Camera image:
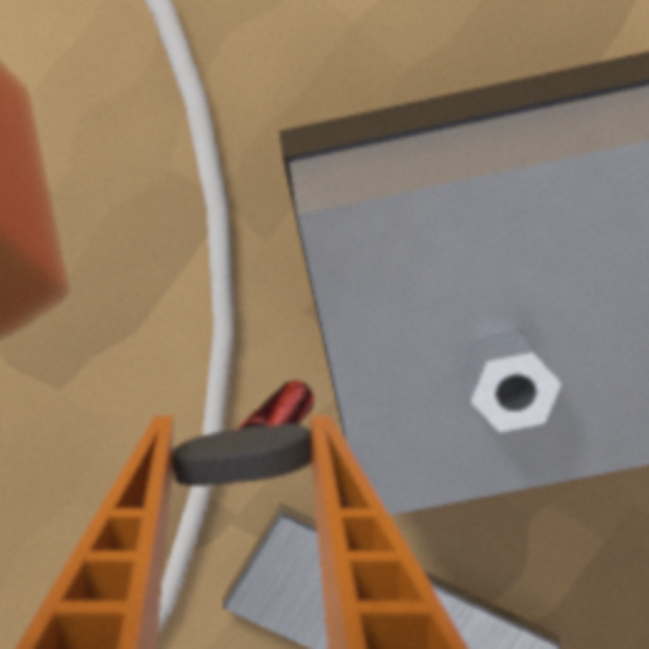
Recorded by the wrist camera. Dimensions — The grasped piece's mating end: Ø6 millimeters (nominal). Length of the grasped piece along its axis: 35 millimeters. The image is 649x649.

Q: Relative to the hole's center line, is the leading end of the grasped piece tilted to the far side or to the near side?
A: far side
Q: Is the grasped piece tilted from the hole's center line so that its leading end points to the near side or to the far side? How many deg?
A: far side, 17 degrees
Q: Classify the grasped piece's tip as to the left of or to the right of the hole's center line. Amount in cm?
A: left, 3.2 cm
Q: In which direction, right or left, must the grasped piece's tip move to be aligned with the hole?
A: right
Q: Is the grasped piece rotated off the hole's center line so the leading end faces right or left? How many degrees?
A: right, 12 degrees
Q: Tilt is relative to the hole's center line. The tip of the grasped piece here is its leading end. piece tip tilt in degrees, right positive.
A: 12
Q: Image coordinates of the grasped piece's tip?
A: [296, 398]
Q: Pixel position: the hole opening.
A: [516, 392]
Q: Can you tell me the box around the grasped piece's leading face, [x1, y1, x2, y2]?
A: [278, 379, 315, 417]
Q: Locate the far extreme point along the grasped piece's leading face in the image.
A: [300, 417]
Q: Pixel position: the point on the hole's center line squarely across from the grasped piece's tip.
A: [517, 396]
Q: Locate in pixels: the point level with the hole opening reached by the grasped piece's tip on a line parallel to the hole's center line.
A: [296, 394]
